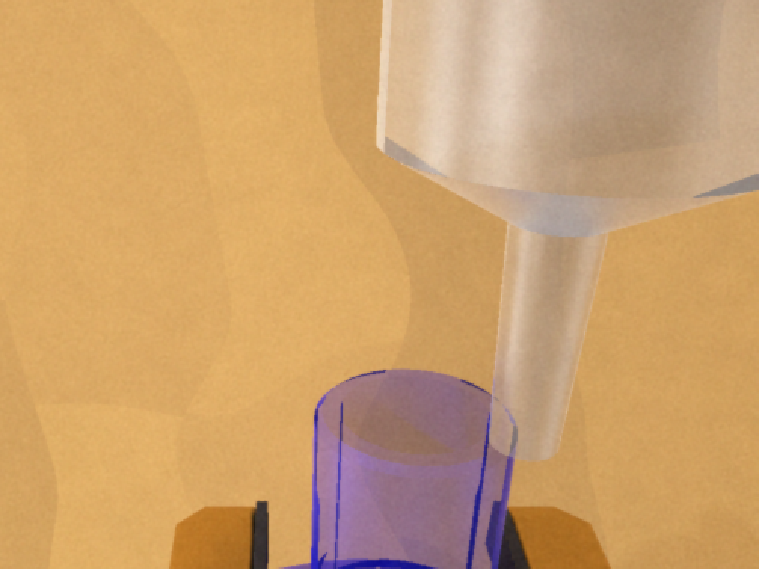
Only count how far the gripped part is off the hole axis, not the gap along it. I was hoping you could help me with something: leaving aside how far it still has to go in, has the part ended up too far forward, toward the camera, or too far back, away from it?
forward
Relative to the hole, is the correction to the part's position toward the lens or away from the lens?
Away from the lens
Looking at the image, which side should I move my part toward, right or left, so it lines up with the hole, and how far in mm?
Left, 5.1 mm
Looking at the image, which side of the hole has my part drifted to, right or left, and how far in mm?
Right, 5.1 mm
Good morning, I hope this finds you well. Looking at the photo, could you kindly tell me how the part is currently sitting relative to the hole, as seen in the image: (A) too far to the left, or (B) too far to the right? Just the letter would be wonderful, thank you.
B
